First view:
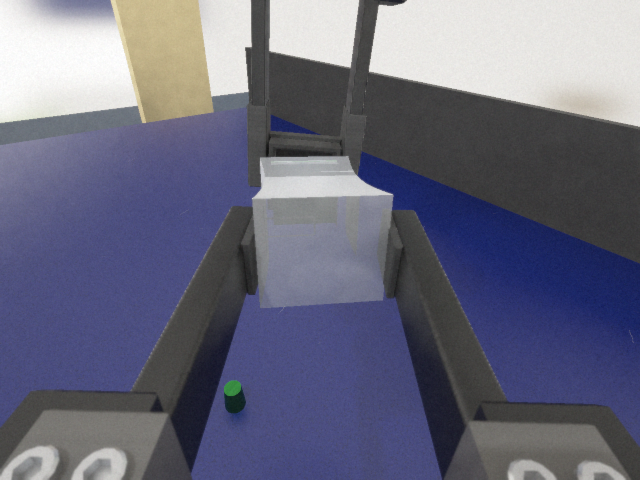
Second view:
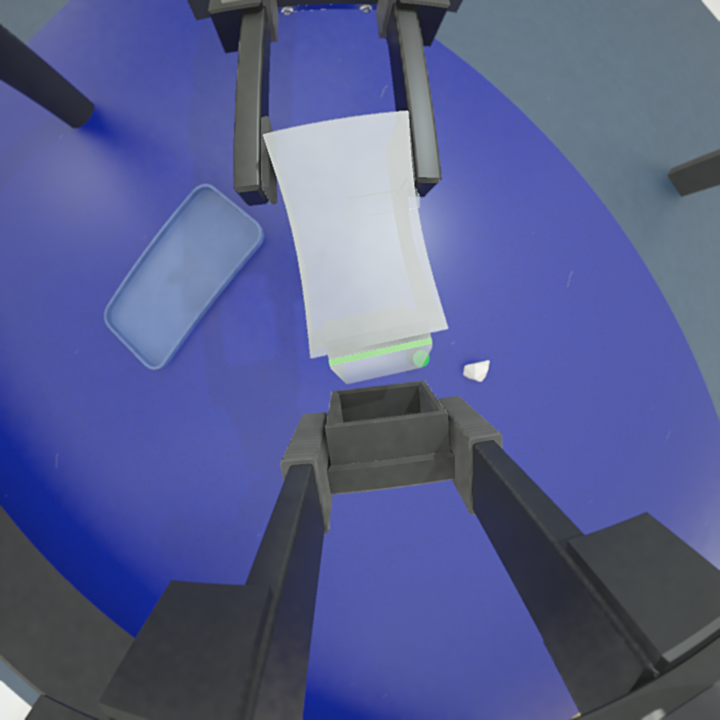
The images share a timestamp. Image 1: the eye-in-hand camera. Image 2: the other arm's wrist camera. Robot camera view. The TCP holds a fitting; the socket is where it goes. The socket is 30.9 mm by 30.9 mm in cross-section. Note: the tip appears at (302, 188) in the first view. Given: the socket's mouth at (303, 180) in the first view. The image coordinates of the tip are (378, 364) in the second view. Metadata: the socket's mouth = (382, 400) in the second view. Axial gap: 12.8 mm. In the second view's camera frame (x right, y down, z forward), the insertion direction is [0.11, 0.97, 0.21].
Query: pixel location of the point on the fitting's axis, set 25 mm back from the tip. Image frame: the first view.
(307, 203)
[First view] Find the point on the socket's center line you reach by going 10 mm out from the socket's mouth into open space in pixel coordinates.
(302, 186)
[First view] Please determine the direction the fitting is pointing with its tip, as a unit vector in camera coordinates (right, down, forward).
[-0.13, -0.40, 0.91]
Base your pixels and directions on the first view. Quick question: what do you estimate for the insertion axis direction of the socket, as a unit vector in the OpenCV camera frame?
[-0.04, -0.48, 0.88]
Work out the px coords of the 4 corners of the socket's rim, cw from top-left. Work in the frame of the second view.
(338, 392), (418, 382), (435, 410), (335, 422)
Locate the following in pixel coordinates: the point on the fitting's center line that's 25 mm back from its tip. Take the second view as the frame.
(364, 291)
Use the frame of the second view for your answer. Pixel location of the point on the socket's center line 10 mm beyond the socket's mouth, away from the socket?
(379, 372)
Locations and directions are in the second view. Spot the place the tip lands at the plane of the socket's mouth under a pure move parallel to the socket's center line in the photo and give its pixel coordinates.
(382, 400)
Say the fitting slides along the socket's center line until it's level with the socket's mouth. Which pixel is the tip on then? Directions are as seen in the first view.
(303, 180)
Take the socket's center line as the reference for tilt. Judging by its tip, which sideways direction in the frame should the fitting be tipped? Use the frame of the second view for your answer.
Left
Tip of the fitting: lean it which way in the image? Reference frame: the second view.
Left
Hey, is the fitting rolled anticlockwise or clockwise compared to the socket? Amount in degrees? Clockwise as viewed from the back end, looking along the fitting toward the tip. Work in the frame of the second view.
4° anticlockwise
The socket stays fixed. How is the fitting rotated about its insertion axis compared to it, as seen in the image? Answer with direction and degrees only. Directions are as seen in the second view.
counterclockwise 4 degrees
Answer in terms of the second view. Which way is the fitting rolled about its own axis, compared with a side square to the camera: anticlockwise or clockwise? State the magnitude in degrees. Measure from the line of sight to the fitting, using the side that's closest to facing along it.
6° anticlockwise
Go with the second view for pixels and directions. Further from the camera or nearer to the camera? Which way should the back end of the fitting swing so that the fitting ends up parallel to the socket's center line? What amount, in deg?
5° further
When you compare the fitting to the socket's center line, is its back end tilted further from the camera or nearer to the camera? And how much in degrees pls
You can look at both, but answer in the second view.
5° nearer
